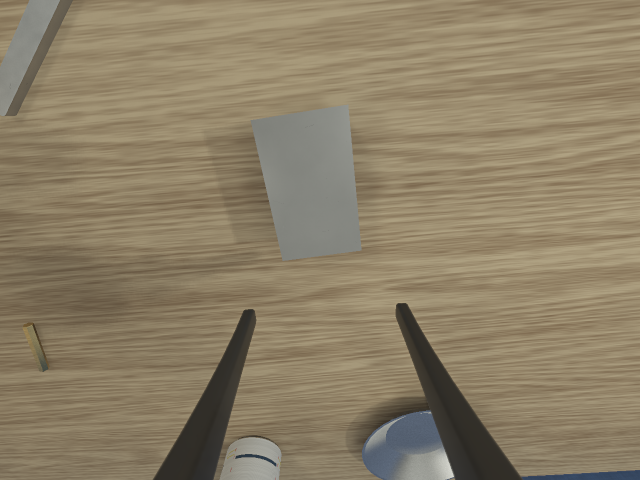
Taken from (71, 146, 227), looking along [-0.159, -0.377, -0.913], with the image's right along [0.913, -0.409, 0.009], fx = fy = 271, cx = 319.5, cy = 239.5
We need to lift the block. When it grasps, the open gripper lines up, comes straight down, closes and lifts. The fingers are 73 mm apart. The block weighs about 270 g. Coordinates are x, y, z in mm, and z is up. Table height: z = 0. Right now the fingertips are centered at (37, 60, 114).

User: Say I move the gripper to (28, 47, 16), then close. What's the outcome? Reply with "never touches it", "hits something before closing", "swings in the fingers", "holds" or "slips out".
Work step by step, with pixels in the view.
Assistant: Open fingertips: (277, 256) and (360, 252)
Their height above the table: 16 mm
Way in: clear.
Between the pads: nothing. They close 11 mm to the side of it.
Answer: never touches it
